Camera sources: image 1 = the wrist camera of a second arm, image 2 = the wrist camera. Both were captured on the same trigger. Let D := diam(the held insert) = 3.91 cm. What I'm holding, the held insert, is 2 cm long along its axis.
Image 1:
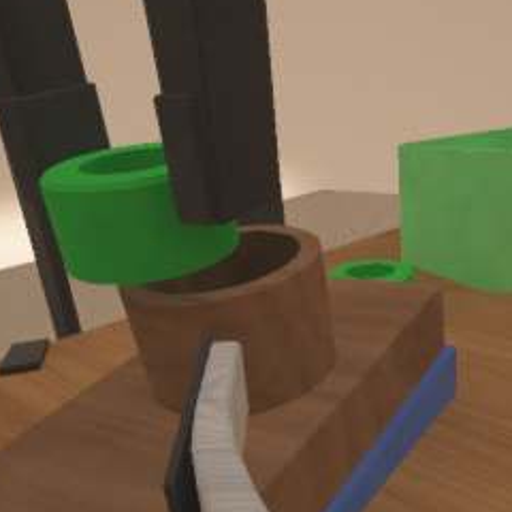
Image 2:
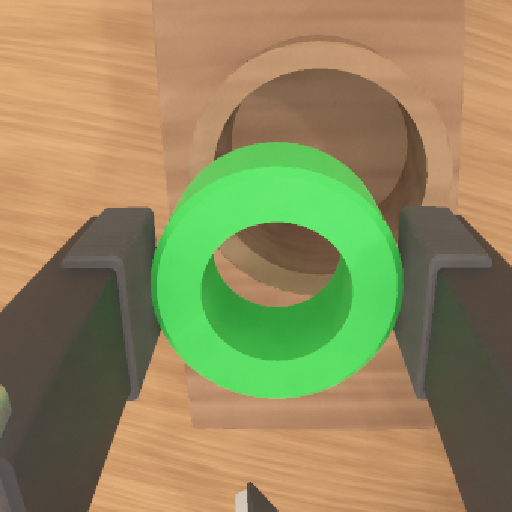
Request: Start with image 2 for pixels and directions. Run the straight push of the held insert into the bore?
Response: No. Swing the held insert's rear end 3 deg left, pivoting on its leading end. Shift the held insert 0.007 m right and 0.012 m toward the camera. Then guide it straight in.
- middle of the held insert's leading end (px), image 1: (154,249)
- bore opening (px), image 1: (219,259)
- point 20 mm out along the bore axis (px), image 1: (199,175)
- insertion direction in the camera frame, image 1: [0.16, 0.86, 0.49]
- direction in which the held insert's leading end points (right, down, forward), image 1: [0.10, 0.85, 0.51]
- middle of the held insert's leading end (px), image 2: (276,248)
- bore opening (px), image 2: (320,175)
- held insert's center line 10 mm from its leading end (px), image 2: (276,269)
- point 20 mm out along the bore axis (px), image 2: (321,209)
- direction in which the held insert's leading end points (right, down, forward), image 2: [0.01, -0.40, 0.92]
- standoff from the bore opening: 0.007 m
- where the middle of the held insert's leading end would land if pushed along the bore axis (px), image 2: (278,236)
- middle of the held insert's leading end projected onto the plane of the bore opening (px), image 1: (162,276)

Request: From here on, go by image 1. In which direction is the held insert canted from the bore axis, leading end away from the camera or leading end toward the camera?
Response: away

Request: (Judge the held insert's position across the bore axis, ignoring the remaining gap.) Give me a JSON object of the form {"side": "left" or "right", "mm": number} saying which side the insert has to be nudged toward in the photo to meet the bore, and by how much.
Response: {"side": "right", "mm": 14}
